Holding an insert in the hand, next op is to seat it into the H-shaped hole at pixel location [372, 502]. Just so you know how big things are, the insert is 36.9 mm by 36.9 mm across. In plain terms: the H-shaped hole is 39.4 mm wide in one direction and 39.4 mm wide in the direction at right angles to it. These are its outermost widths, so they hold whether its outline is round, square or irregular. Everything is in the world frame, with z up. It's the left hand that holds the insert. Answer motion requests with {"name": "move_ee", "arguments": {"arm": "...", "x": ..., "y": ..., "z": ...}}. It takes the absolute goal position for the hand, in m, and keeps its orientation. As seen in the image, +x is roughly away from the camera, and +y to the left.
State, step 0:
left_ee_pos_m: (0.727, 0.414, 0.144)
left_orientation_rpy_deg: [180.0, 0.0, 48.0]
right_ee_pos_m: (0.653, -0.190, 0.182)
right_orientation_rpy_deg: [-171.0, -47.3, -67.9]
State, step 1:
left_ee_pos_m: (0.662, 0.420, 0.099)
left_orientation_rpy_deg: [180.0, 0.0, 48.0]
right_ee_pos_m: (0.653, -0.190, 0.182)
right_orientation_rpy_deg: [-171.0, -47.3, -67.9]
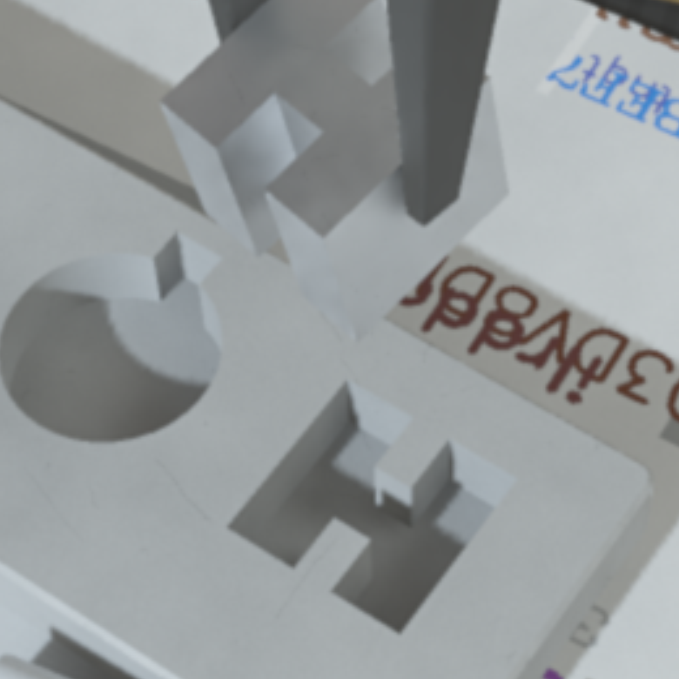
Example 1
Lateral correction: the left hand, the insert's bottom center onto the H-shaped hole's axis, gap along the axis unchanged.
{"name": "move_ee", "arguments": {"arm": "left", "x": 0.639, "y": 0.417, "z": 0.099}}

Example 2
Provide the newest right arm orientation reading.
[-171.0, -47.3, -67.9]

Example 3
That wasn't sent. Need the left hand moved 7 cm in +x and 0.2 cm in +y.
{"name": "move_ee", "arguments": {"arm": "left", "x": 0.732, "y": 0.422, "z": 0.099}}
